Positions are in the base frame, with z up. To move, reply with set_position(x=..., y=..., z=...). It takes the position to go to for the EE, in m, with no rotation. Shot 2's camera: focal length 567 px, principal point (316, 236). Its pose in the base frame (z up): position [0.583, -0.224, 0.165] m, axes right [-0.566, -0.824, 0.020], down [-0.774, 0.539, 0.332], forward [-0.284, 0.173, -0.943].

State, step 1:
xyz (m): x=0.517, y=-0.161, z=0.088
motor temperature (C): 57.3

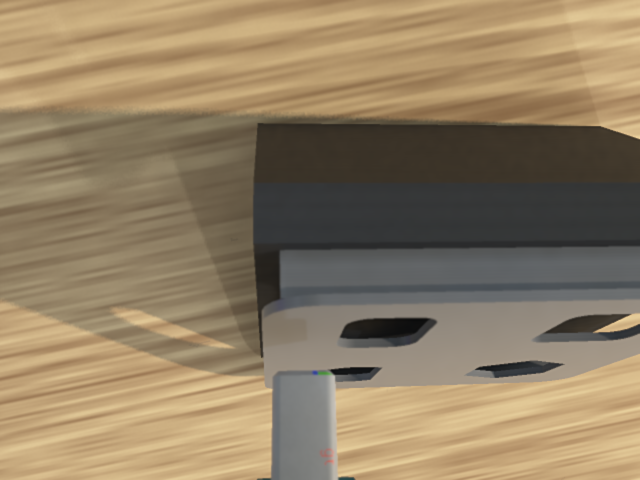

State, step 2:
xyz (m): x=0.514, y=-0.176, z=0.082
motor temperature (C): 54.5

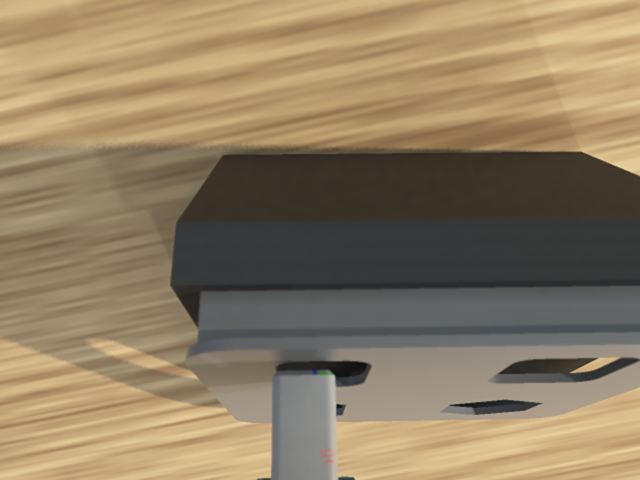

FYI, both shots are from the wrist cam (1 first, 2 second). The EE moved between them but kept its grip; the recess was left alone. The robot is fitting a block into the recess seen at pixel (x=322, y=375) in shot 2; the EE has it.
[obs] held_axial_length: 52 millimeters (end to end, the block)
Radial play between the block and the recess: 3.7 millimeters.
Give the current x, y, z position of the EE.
x=0.514, y=-0.176, z=0.082

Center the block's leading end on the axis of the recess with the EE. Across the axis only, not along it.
set_position(x=0.508, y=-0.176, z=0.077)

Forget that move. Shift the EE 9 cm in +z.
set_position(x=0.514, y=-0.176, z=0.172)

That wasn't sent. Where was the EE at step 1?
x=0.517, y=-0.161, z=0.088

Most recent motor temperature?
54.5 C
